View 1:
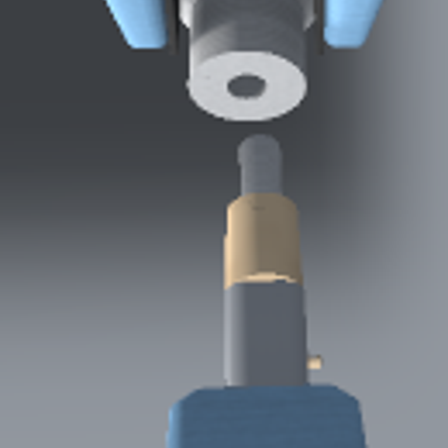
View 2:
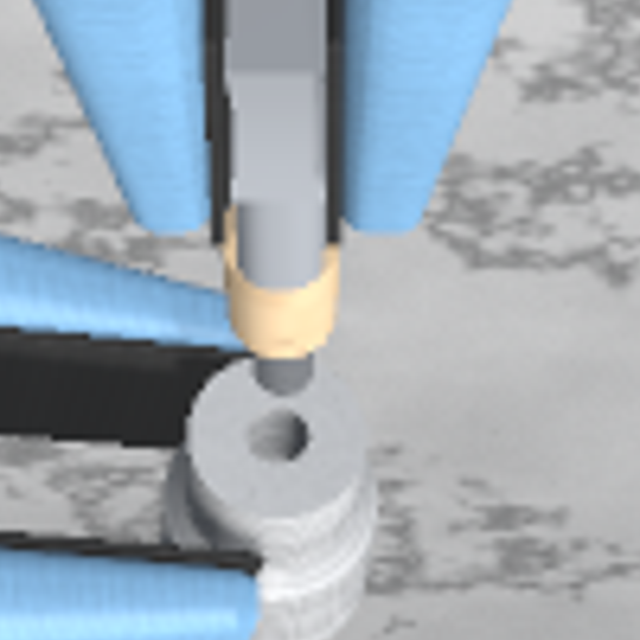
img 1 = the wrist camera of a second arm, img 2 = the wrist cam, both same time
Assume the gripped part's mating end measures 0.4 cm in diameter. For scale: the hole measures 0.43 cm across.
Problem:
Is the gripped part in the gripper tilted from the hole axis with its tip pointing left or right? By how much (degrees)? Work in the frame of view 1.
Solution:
1.5° left

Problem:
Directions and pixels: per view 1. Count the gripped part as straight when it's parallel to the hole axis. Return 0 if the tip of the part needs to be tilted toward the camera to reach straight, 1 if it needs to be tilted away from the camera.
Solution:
0

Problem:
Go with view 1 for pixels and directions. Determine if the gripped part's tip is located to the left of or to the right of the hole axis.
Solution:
Right

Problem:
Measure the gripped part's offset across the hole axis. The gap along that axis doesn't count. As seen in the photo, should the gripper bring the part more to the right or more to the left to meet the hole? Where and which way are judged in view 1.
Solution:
It should bring it more to the left.
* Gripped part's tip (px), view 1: (259, 146)
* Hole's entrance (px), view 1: (247, 86)
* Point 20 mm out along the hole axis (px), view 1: (246, 252)
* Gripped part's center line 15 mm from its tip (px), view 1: (264, 270)
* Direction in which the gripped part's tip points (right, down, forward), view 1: [-0.04, -0.76, 0.65]
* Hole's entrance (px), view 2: (277, 435)
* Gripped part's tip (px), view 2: (283, 370)
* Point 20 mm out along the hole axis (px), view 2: (291, 302)
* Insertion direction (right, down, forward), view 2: [-0.05, 0.48, 0.88]
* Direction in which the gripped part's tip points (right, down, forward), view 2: [0.01, 0.50, 0.87]
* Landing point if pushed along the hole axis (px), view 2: (278, 417)
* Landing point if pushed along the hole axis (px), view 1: (259, 87)

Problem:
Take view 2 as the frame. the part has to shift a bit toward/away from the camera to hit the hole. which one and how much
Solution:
toward, 1.3 mm
